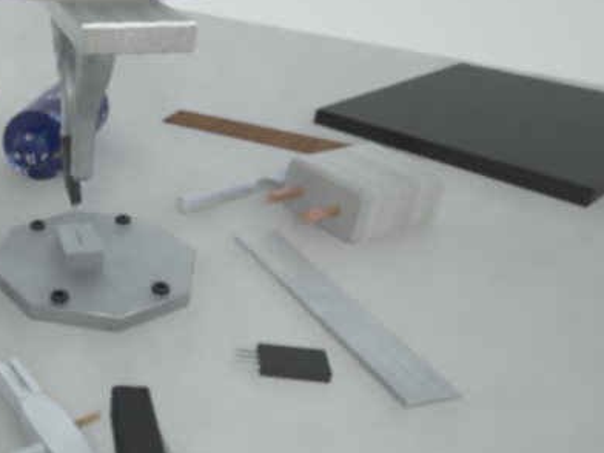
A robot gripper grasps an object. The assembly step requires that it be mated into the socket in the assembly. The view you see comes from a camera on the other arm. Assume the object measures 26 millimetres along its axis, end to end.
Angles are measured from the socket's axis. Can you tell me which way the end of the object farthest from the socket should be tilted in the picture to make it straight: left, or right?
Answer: Right
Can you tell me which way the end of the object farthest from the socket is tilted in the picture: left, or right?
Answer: Left
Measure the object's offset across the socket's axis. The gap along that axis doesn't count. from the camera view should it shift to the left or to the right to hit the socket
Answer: to the right
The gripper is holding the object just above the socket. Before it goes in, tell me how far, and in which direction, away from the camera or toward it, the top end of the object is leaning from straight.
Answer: 12 degrees, toward the camera
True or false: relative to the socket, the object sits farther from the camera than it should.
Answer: False
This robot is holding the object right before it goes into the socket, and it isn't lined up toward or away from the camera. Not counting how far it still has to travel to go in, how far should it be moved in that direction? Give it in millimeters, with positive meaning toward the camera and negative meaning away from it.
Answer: -2.0 mm
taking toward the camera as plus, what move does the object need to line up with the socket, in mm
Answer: -2.0 mm
